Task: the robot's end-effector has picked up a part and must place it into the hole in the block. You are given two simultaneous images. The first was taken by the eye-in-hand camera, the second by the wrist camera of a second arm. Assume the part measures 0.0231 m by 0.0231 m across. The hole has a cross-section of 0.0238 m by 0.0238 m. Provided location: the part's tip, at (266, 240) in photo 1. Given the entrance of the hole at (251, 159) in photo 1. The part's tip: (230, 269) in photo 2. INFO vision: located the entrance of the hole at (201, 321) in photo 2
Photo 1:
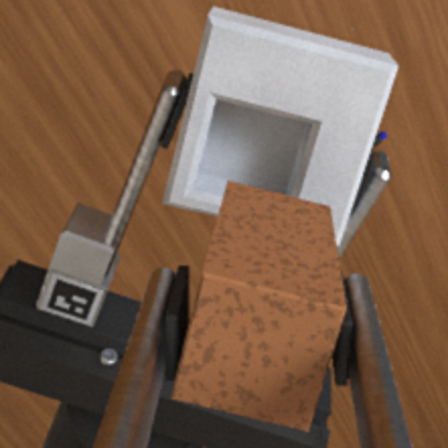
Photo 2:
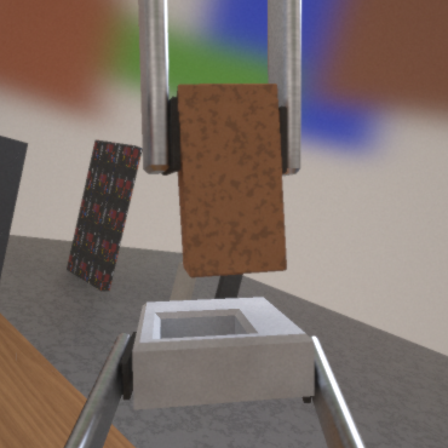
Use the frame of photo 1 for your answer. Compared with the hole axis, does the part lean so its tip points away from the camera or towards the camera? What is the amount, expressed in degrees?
away, 3°
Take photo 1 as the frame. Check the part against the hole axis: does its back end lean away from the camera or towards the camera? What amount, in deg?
towards, 3°
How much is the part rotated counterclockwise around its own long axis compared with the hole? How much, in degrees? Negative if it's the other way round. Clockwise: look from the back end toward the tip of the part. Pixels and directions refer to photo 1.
+1
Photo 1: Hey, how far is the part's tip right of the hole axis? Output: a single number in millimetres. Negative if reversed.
+4.2
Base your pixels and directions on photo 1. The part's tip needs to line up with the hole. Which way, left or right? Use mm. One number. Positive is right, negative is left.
-4.2
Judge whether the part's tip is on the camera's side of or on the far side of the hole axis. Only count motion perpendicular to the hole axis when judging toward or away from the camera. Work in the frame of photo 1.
far side
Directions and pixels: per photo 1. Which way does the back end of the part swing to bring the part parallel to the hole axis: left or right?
right
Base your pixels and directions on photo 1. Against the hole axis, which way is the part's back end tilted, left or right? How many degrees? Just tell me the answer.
left, 2°
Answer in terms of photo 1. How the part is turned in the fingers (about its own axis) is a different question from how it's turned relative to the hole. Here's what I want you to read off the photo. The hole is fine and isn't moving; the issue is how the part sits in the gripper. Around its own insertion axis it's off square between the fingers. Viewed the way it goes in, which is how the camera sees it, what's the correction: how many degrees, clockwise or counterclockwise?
12 degrees counterclockwise
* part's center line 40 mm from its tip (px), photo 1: (257, 341)
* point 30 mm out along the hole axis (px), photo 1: (247, 213)
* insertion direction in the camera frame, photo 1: [0.00, -0.28, 0.96]
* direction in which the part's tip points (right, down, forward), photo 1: [0.03, -0.22, 0.97]
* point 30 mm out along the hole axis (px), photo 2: (199, 217)
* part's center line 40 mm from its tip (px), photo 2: (221, 114)
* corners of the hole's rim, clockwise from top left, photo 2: (160, 313), (234, 310), (250, 331), (159, 336)
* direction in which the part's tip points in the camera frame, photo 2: [0.06, 1.00, 0.03]
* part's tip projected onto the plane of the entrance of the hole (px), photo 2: (231, 332)
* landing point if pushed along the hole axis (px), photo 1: (266, 208)
